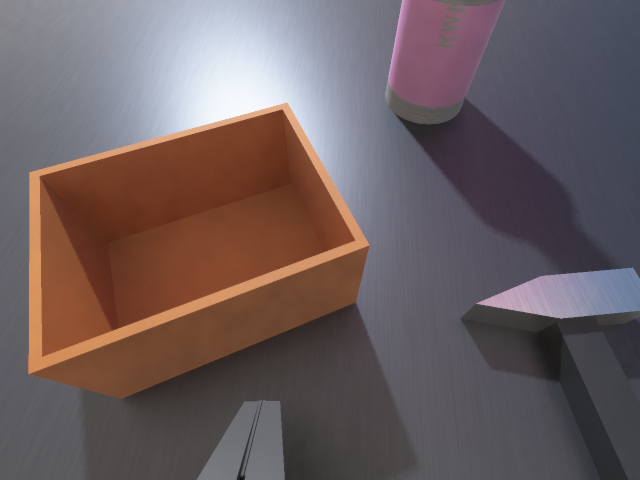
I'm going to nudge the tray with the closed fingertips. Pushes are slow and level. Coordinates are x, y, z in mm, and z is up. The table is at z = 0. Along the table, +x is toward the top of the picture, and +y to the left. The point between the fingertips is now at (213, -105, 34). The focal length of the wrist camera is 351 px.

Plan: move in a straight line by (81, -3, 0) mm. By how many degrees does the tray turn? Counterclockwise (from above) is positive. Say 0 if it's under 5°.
30

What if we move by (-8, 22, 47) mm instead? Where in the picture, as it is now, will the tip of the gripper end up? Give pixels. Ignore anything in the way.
(140, 434)

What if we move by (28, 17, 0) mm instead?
(227, 336)
